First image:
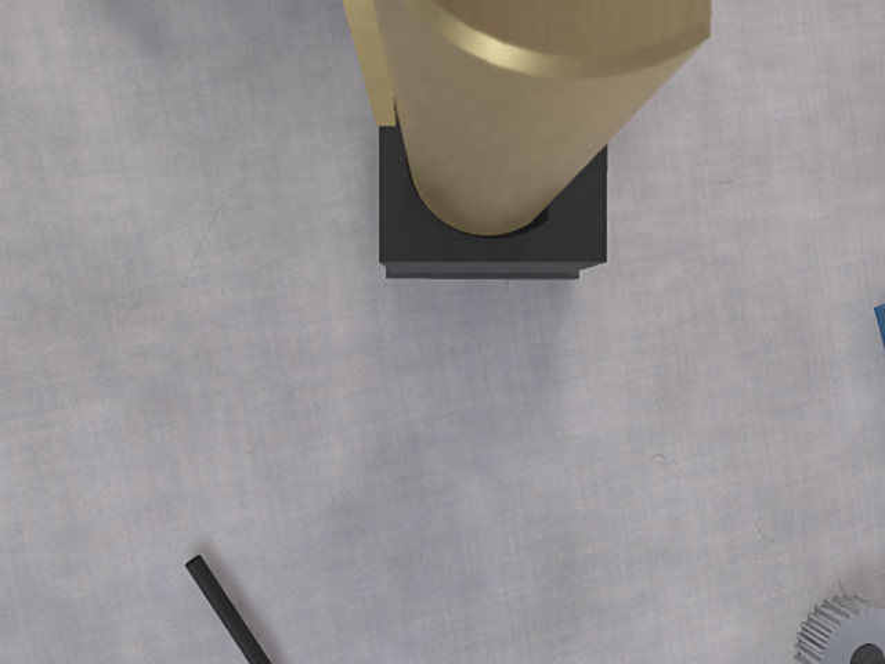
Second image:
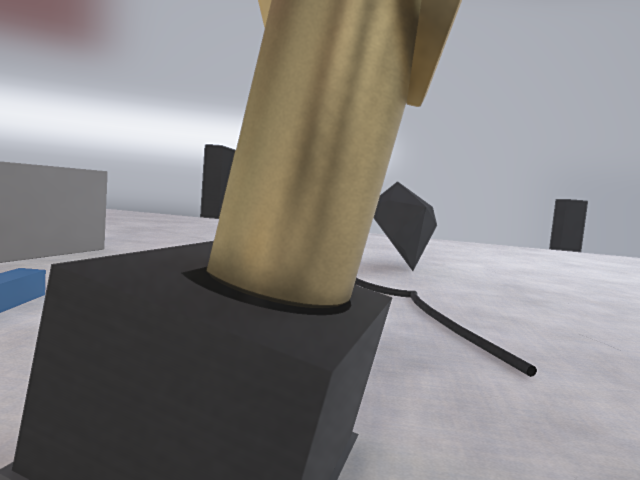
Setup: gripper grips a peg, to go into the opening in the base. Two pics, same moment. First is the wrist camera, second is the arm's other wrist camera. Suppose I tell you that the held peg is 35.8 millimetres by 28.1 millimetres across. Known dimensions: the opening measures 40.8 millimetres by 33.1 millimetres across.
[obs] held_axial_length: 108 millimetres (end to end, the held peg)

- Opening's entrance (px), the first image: [493, 150]
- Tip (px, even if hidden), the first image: [487, 158]
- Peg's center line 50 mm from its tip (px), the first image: [507, 87]
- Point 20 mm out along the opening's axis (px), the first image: [501, 127]
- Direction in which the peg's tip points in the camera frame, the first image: [0.00, -0.03, 1.00]
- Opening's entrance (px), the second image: [265, 280]
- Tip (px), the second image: [274, 280]
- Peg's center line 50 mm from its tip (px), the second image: [331, 64]
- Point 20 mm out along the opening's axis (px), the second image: [287, 196]
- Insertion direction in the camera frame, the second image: [-0.26, 0.95, 0.15]
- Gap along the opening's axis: 0.2 mm
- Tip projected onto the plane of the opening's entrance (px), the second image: [274, 281]
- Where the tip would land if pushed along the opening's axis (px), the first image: [487, 158]
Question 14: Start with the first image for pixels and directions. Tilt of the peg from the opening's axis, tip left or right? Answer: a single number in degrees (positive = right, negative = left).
0
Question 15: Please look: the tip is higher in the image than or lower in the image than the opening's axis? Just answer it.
Lower
